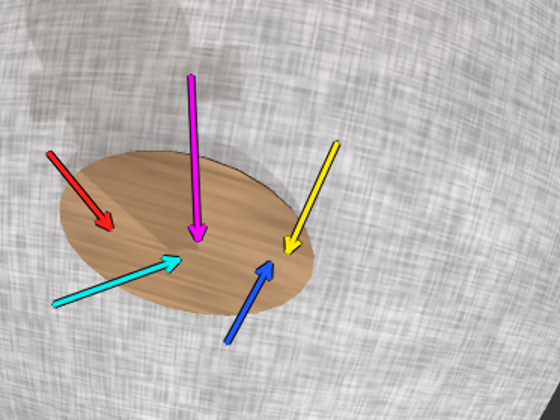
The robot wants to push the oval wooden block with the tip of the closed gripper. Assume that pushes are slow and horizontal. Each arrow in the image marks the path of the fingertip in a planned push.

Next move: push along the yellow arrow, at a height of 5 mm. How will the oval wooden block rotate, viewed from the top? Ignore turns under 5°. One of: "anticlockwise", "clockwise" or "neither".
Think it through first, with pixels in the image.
The push goes from (336, 143) to (288, 251).
In the image, it goes mostly down.
The center of mass is at (183, 232).
The push's line passes right of the center of mass.
Pushing down, right of the center of mass, turns it clockwise.
Answer: clockwise
